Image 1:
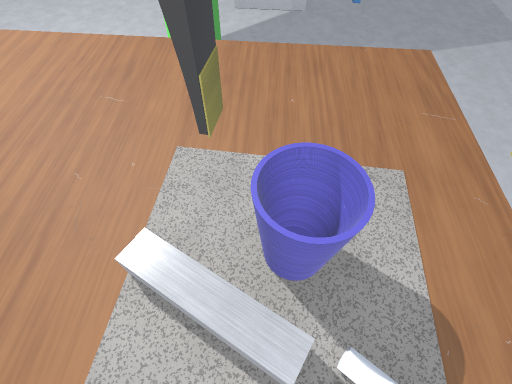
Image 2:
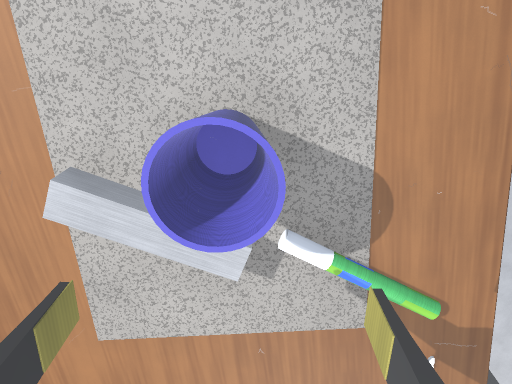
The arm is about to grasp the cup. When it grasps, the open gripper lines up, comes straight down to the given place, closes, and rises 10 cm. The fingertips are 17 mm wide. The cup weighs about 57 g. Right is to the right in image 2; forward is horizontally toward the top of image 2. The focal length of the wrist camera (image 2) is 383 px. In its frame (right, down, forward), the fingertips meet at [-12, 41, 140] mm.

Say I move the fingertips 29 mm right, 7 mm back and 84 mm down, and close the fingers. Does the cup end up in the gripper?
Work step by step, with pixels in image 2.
Open fingertips: [192, 219] and [375, 223]
Their height above the table: 65 mm
Way in: a finger hits the cup at [183, 244].
Answer: No.
